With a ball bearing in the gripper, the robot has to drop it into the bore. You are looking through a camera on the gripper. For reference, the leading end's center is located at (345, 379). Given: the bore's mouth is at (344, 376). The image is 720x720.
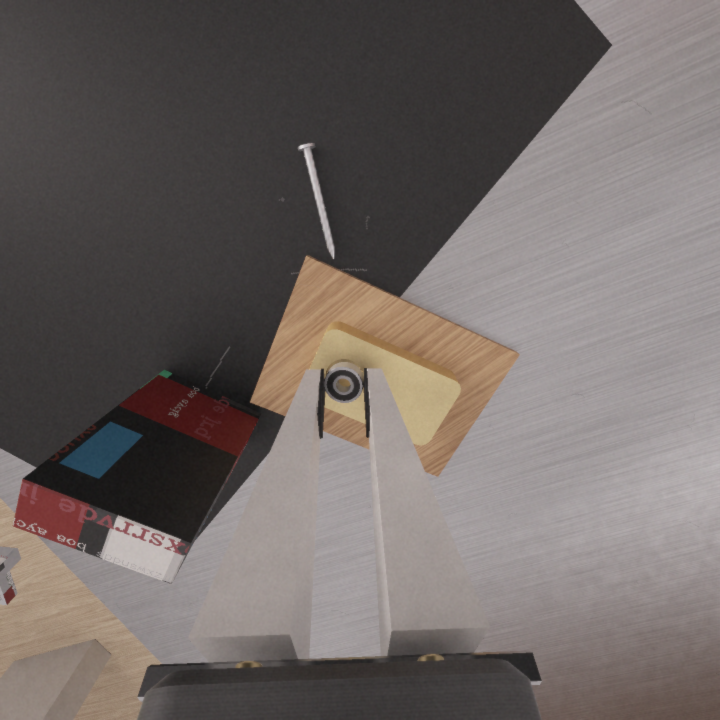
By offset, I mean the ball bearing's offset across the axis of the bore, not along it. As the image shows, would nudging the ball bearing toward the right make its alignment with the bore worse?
Yes
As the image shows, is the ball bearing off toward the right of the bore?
Yes
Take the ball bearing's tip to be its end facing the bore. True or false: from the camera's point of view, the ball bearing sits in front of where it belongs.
True
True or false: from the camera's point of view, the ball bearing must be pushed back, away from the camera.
True
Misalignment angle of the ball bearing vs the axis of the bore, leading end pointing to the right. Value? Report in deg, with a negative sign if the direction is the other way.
5
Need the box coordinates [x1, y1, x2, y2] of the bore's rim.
[325, 359, 362, 393]
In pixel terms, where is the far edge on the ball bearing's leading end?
(342, 396)
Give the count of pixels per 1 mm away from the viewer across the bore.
1.9
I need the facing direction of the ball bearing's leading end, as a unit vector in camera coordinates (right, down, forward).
[0.12, -0.33, 0.94]
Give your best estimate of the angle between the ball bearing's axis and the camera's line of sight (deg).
24
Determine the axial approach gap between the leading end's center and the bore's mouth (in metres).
0.0066
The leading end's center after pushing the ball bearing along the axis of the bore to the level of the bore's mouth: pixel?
(346, 374)
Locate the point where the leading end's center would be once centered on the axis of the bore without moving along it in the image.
(343, 382)
